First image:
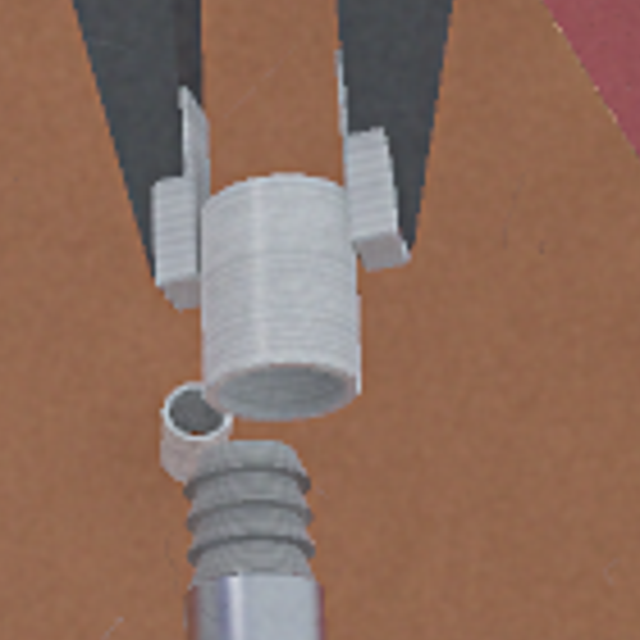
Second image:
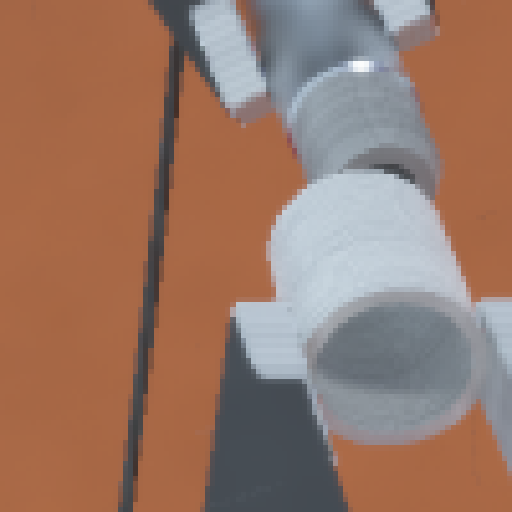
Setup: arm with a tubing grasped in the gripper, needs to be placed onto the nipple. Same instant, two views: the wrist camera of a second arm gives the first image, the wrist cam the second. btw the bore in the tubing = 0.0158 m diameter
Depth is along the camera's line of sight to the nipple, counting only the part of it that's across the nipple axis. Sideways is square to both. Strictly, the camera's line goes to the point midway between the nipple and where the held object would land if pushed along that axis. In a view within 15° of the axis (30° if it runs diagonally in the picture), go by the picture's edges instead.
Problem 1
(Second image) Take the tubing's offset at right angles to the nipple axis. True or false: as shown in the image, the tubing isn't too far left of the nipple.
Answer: False
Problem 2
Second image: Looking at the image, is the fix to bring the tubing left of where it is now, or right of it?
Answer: The fix is to bring it right.
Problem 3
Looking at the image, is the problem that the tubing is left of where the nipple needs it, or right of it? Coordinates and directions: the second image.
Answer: It's left of it.
